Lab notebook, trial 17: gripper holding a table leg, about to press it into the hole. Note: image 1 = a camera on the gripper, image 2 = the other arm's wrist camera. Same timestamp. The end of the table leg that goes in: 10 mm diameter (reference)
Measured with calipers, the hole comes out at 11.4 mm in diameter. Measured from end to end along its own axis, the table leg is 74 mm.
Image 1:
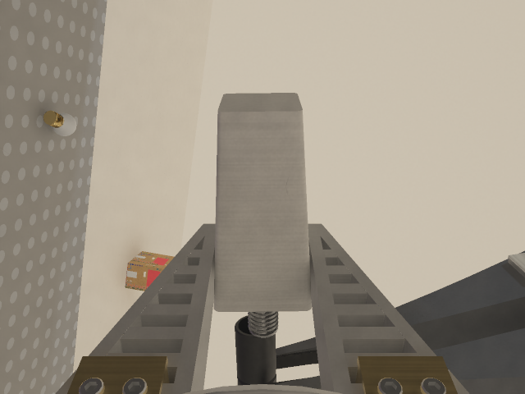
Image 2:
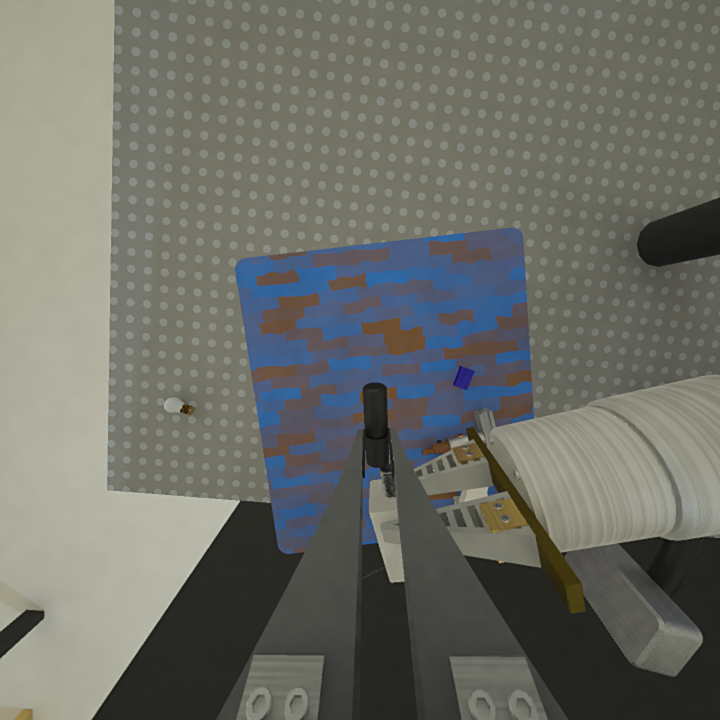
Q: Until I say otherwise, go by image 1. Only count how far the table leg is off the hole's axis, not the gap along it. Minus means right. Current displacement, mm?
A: -2.8 mm

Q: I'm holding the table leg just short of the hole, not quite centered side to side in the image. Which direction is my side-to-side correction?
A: Leftward.

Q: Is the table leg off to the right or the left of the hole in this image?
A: The right

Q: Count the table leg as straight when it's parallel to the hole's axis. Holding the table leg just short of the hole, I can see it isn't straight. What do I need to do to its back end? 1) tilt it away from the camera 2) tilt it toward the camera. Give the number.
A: 1

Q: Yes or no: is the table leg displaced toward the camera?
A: Yes

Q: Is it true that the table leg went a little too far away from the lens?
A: No

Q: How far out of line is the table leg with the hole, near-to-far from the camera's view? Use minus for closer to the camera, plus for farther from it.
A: -5.9 mm
